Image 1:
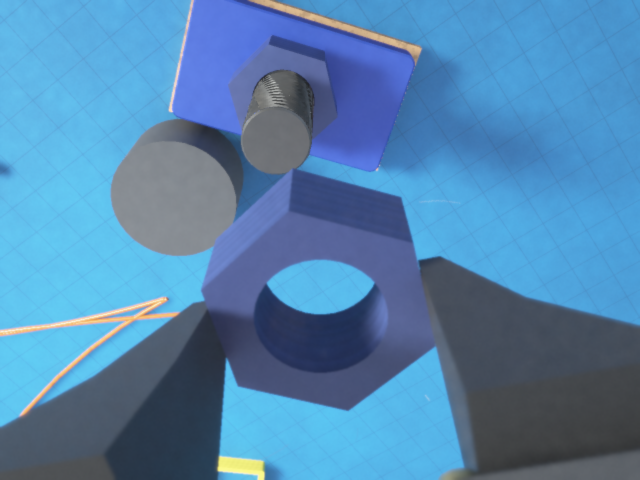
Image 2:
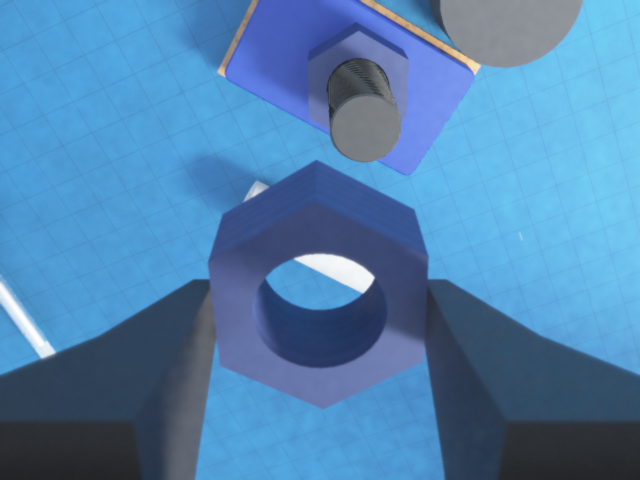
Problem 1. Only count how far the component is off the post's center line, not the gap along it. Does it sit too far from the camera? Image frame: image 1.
No.
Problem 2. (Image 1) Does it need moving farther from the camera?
Yes.
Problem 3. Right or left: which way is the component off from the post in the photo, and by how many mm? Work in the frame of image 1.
Right, 14.0 mm
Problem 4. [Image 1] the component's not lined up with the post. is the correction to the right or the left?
to the left
